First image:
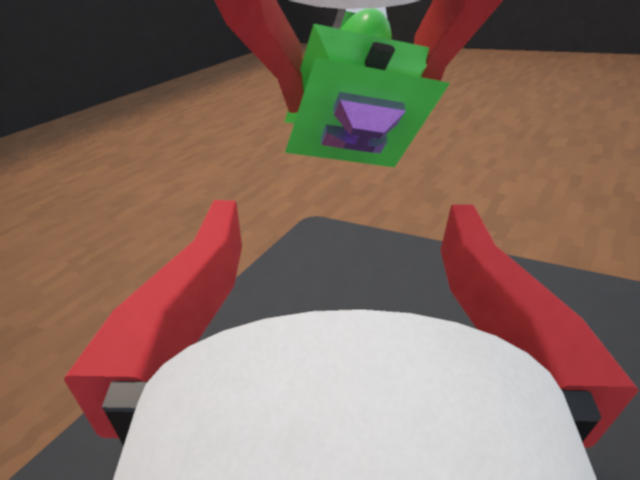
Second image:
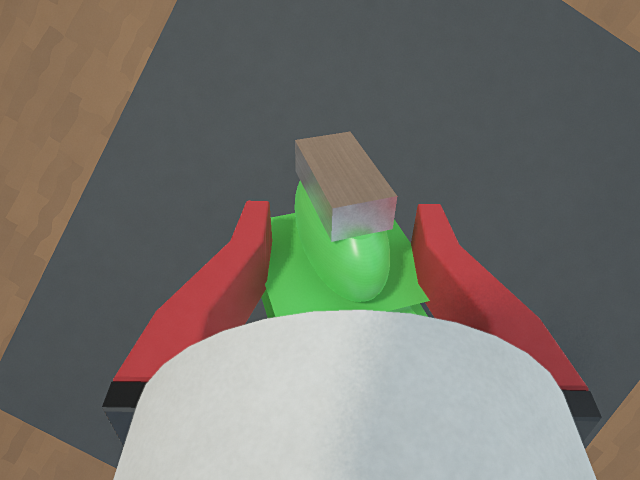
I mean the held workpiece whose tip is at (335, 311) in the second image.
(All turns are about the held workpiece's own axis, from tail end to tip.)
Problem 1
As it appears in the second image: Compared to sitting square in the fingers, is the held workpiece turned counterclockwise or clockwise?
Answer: counterclockwise
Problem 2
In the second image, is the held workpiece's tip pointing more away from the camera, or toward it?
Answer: away
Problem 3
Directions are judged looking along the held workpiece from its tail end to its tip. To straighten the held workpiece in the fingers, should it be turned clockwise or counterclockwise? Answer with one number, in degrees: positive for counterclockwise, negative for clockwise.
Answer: -19
